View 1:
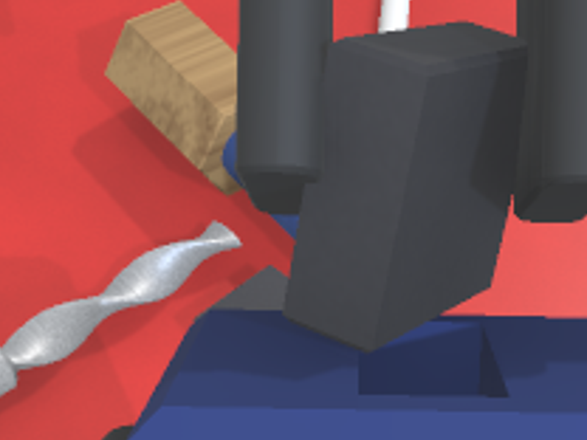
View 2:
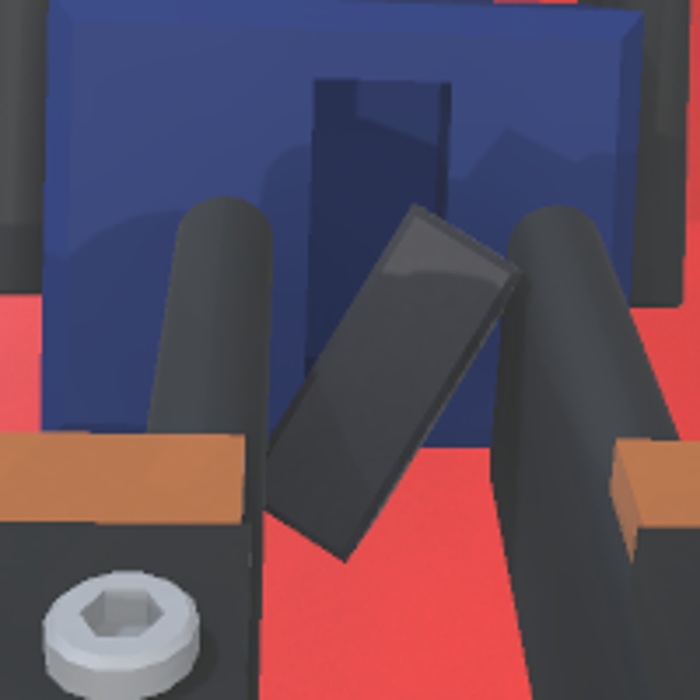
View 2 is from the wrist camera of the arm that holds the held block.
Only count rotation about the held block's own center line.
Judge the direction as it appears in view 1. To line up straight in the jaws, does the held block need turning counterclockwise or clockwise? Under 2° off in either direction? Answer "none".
Counterclockwise
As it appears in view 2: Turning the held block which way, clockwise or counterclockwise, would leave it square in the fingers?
Counterclockwise
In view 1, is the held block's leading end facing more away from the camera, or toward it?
Away
